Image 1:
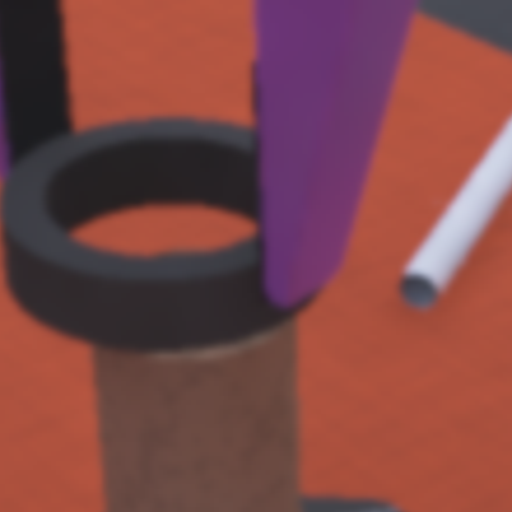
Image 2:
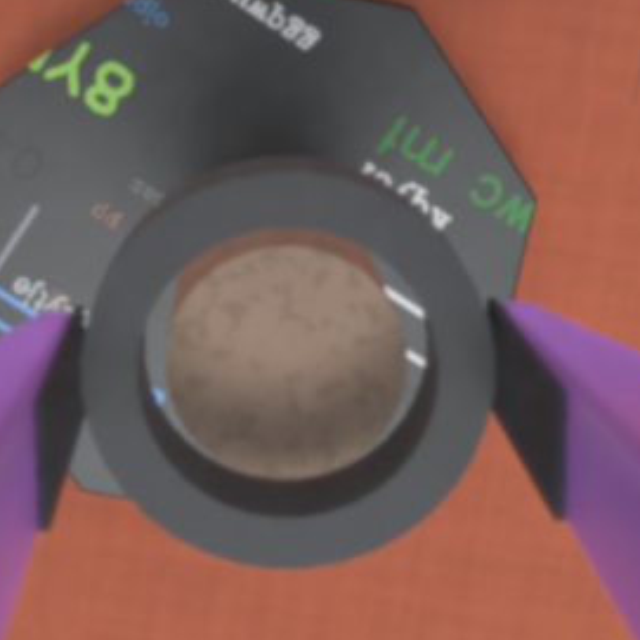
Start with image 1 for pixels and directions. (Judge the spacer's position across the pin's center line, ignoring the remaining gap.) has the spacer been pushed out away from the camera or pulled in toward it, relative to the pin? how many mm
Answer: pulled in toward the camera, 3 mm

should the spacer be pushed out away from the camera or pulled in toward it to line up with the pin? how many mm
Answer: pushed out away from the camera, 3 mm

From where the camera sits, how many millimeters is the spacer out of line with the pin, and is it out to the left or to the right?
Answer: 2 mm, to the left

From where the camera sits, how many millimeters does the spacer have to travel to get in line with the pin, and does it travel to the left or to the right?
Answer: 2 mm, to the right

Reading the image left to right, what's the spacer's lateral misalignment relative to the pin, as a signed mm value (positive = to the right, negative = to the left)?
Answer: -2 mm
